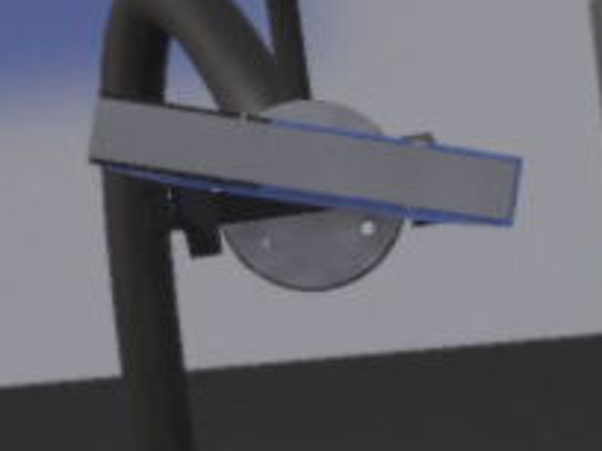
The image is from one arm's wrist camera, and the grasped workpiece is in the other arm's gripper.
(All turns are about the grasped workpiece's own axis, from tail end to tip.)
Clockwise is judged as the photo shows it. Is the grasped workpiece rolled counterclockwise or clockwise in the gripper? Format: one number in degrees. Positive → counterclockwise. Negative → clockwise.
-16.4

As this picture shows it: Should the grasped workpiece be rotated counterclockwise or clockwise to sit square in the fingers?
counterclockwise

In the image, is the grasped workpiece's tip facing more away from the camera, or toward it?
toward

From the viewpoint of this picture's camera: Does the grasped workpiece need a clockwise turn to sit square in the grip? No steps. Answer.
no
